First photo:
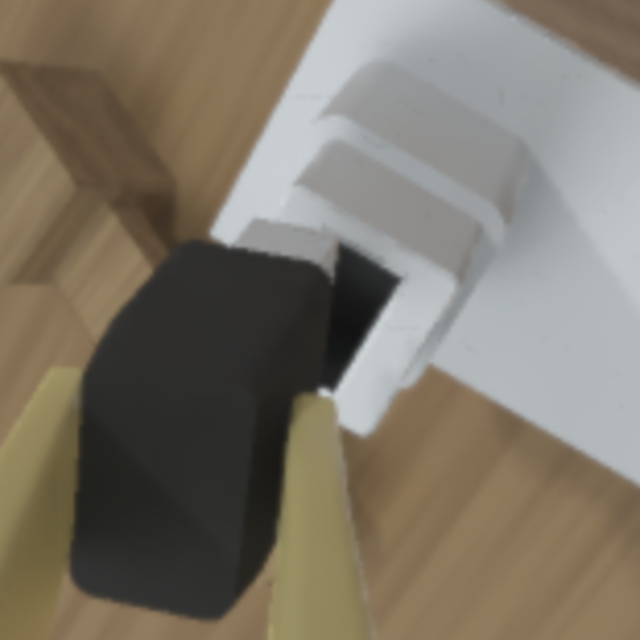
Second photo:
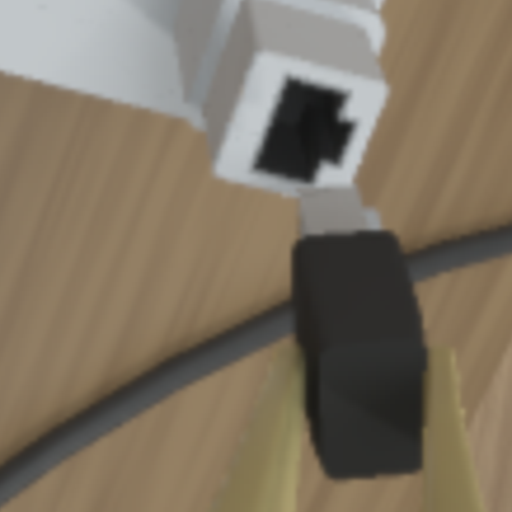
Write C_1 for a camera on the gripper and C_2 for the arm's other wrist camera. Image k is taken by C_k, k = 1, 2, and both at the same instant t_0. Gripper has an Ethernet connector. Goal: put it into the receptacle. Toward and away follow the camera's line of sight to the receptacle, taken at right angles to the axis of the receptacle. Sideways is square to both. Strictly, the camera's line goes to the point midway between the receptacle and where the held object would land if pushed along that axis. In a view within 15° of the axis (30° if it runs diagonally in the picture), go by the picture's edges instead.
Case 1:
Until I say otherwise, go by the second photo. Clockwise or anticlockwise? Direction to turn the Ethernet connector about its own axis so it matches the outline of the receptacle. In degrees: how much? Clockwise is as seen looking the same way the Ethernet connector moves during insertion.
clockwise, 21°
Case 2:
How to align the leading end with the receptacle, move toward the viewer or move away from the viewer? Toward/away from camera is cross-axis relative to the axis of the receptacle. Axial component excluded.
toward
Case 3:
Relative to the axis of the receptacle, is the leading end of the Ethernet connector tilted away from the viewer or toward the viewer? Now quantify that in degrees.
0°
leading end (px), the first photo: [288, 295]
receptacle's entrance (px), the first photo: [330, 315]
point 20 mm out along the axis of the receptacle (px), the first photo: [277, 406]
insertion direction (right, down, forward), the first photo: [0.21, -0.39, 0.90]
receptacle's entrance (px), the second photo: [299, 131]
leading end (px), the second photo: [327, 230]
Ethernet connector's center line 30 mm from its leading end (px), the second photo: [365, 380]
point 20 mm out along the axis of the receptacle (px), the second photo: [321, 216]
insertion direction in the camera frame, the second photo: [-0.12, -0.49, 0.86]
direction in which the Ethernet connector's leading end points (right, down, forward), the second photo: [-0.12, -0.49, 0.86]
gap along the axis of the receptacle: 0.0127 m
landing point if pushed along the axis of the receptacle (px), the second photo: [313, 176]
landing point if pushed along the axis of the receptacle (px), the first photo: [321, 244]
